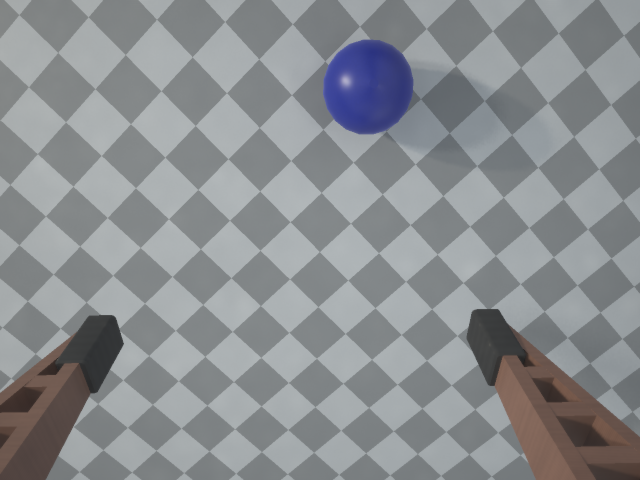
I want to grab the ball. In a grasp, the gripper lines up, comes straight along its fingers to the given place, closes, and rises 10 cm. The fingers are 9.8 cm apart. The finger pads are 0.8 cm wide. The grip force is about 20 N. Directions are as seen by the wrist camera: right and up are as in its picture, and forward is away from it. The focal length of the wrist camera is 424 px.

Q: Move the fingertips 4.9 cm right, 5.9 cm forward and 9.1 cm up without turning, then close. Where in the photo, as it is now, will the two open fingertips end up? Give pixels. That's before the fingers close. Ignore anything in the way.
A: (304, 84) and (535, 82)

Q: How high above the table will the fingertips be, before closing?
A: 2.3 cm

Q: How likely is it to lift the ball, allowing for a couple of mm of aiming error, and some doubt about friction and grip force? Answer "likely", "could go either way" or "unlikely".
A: likely

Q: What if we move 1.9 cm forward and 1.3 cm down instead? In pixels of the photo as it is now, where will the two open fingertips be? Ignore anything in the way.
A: (148, 358) and (447, 353)

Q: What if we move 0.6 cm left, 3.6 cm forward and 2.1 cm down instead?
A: (149, 366) and (416, 361)
